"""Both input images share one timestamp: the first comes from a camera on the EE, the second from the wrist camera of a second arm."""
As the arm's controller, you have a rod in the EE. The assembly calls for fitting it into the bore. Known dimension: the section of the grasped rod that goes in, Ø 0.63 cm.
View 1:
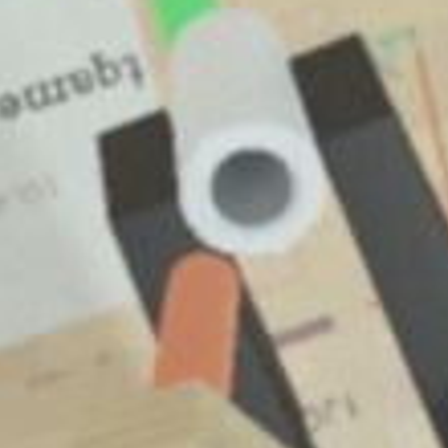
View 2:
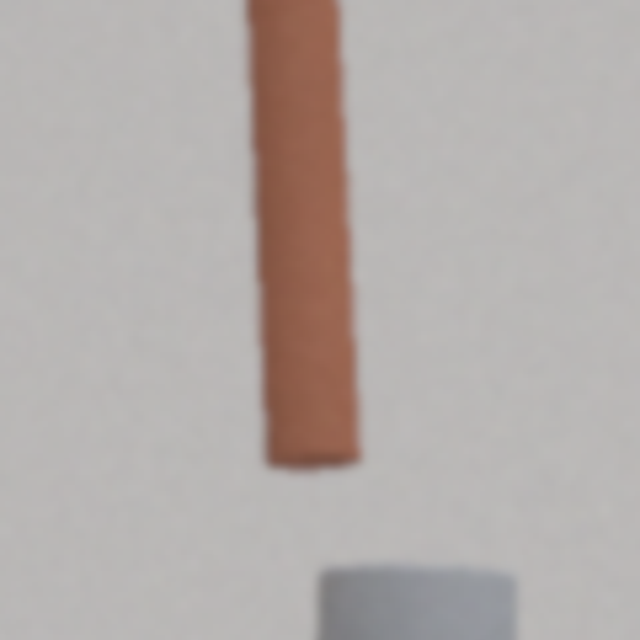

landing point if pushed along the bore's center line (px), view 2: [309, 563]
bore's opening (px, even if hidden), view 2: [419, 571]
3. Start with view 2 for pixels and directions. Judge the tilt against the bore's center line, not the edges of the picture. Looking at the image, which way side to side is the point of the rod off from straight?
Right
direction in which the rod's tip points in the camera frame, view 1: [0.09, -0.33, 0.94]
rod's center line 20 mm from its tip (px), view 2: [300, 169]
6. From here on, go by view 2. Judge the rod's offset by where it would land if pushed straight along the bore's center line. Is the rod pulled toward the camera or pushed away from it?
pulled
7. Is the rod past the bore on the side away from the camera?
No
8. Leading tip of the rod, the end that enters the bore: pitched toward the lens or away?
Toward the lens
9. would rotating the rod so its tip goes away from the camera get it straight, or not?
yes
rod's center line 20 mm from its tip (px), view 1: [191, 378]
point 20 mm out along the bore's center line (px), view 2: [428, 282]
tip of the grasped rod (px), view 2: [313, 462]
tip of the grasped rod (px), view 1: [204, 285]
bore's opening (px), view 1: [252, 190]
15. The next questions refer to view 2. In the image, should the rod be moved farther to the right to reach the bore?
Yes
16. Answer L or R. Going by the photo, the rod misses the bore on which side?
L
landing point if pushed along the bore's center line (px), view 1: [201, 258]
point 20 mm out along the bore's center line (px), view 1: [267, 270]
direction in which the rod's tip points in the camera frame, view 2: [0.06, 0.99, -0.14]
